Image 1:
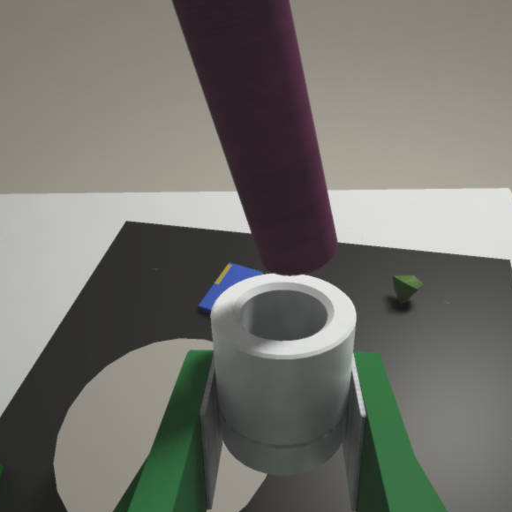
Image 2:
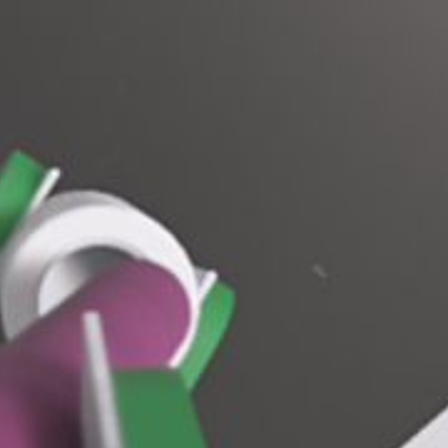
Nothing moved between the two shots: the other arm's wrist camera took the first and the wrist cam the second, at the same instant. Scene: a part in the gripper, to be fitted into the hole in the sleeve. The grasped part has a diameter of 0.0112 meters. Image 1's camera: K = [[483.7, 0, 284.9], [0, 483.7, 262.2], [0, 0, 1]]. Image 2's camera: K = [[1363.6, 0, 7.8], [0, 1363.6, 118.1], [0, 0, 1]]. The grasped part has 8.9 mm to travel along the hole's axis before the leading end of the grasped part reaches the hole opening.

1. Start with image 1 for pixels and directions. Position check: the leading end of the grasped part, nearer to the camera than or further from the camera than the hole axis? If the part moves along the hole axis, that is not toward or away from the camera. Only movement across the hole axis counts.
Further

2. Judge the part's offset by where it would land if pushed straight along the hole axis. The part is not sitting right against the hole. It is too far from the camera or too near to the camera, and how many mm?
Too far from the camera, by 2.2 mm.

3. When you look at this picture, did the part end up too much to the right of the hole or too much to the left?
right

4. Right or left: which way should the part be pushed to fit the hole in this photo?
It should be pushed to the left.

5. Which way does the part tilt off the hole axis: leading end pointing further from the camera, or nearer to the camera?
Further

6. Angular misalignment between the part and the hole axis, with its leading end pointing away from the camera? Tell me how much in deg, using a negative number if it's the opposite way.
11

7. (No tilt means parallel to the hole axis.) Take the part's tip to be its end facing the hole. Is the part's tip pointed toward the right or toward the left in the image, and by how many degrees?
Toward the right, 13°

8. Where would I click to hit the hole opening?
(283, 308)

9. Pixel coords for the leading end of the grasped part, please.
(298, 248)

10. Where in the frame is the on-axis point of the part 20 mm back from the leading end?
(262, 116)

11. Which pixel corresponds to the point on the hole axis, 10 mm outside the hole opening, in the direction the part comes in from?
(283, 248)

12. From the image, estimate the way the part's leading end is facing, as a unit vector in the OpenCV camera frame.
[0.22, 0.74, 0.63]

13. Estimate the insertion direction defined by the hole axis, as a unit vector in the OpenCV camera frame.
[-0.01, 0.87, 0.50]

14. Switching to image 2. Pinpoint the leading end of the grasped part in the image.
(137, 311)

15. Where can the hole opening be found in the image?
(100, 305)

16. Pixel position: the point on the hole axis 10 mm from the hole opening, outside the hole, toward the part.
(110, 320)

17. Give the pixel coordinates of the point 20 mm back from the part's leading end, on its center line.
(98, 352)

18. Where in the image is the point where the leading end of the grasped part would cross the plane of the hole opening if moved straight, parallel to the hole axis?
(127, 298)

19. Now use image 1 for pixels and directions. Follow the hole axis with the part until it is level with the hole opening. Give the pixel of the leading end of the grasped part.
(297, 300)
